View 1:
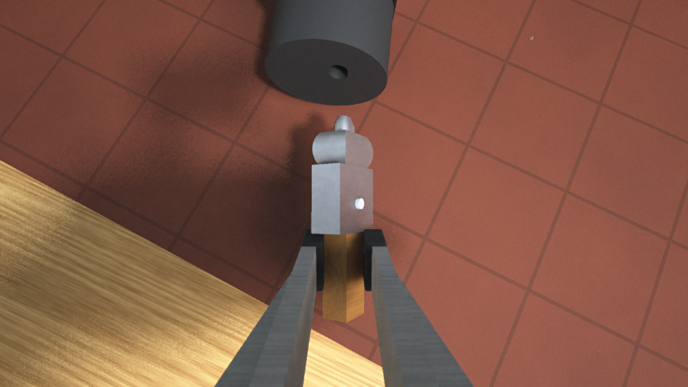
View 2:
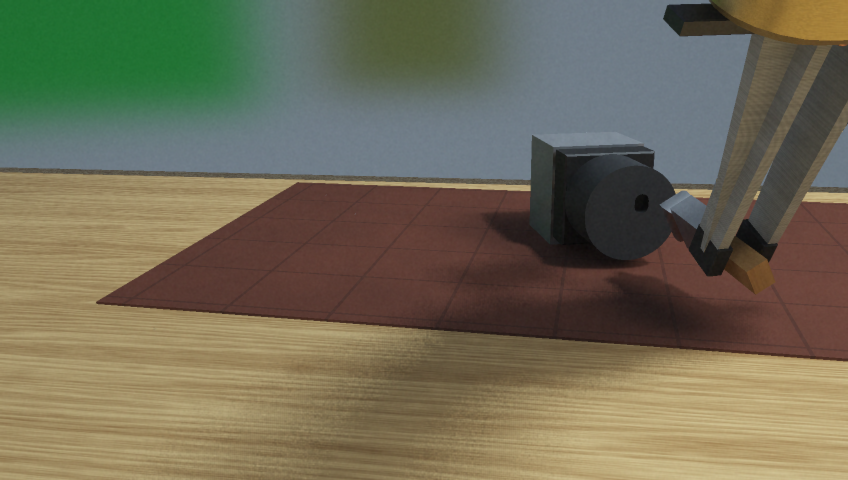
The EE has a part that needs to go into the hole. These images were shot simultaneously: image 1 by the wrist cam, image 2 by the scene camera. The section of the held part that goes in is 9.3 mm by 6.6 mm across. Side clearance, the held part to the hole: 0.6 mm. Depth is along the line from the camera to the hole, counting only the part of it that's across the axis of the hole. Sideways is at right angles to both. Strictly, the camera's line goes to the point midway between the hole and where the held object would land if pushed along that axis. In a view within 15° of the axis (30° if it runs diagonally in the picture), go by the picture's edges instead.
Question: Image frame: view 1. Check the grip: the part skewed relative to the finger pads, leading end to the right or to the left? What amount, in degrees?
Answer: 0°
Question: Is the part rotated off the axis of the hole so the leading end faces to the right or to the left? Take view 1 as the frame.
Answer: Left
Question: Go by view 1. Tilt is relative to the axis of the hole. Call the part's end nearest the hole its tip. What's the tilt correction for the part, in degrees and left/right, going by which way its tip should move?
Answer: 7° right
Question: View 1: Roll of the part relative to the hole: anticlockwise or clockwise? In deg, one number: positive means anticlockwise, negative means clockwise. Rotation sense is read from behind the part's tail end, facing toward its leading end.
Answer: 31
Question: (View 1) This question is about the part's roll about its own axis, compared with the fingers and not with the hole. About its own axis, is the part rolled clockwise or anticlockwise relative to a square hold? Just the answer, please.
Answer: Anticlockwise
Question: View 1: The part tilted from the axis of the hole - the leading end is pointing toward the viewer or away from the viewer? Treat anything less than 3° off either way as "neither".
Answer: Toward
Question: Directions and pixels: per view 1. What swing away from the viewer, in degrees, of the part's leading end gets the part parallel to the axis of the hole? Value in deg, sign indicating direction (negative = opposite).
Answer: 10
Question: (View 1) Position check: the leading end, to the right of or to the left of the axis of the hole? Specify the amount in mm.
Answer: Right, 4 mm
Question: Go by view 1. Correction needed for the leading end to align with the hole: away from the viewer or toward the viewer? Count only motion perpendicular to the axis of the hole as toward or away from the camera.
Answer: Away
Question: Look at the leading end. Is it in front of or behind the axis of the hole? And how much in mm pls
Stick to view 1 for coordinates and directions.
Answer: In front, 4 mm
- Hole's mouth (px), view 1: (338, 72)
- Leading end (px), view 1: (344, 117)
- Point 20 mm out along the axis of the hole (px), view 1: (332, 117)
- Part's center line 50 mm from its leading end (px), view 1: (344, 246)
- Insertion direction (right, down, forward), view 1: [0.11, -0.97, 0.21]
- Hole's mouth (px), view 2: (641, 203)
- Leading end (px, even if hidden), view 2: (668, 205)
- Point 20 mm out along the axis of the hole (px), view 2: (657, 213)
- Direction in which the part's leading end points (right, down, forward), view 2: [-0.25, -0.43, 0.87]
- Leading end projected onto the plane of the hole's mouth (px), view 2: (650, 195)
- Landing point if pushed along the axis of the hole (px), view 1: (349, 67)
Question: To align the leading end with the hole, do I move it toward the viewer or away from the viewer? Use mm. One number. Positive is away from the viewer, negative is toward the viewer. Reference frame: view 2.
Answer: -2
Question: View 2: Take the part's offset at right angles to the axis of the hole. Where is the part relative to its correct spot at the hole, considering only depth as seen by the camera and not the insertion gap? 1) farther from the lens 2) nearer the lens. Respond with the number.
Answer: 1
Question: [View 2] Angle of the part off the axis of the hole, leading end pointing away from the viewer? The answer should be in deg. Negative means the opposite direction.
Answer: -10
